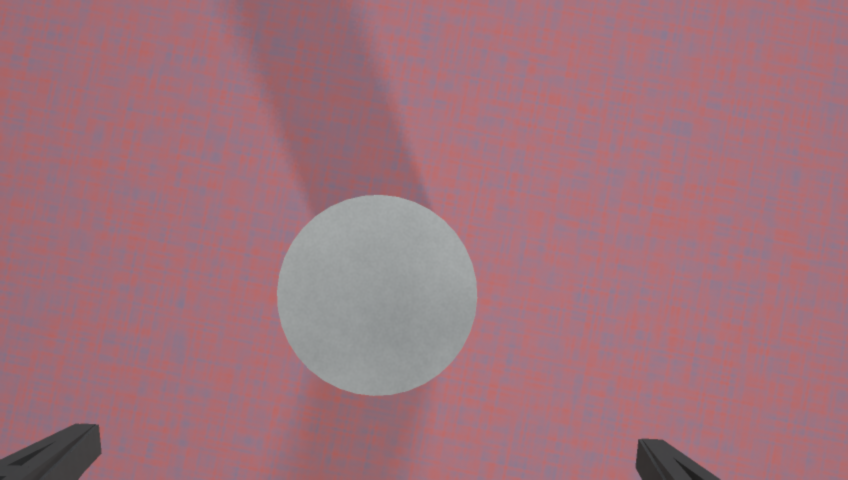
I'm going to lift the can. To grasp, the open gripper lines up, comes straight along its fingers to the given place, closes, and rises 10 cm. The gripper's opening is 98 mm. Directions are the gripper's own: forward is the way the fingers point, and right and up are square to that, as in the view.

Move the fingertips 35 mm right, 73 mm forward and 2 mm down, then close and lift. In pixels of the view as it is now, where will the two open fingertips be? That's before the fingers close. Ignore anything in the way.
(344, 319) and (676, 328)

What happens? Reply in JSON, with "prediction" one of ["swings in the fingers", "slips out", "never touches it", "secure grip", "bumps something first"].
{"prediction": "bumps something first"}

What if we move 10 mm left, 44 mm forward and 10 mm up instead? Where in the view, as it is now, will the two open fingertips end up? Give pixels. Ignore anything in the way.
(146, 309) and (542, 319)

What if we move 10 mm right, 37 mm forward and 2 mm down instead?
(218, 366) and (628, 377)

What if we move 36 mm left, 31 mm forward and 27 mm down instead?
(26, 467) and (433, 478)
